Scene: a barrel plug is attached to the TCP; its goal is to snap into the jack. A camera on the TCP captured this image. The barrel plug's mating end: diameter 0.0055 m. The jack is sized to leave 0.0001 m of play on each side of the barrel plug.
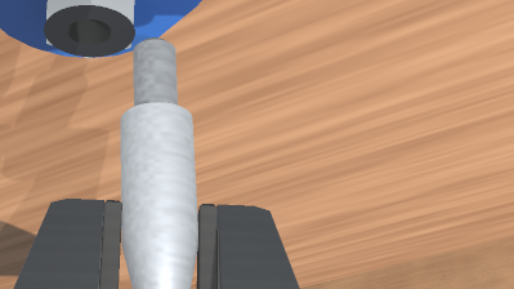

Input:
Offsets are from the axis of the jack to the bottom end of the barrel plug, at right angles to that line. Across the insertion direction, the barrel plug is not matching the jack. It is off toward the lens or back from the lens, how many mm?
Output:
Back from the lens, 2 mm.
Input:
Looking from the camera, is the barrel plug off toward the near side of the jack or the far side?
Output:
Far side
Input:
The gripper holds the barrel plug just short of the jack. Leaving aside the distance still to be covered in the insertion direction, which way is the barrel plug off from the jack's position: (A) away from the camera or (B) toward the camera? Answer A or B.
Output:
A
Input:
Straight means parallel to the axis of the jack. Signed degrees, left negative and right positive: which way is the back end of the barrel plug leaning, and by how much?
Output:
+2°
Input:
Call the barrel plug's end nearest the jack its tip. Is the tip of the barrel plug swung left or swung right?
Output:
It's swung left.
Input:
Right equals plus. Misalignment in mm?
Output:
8 mm
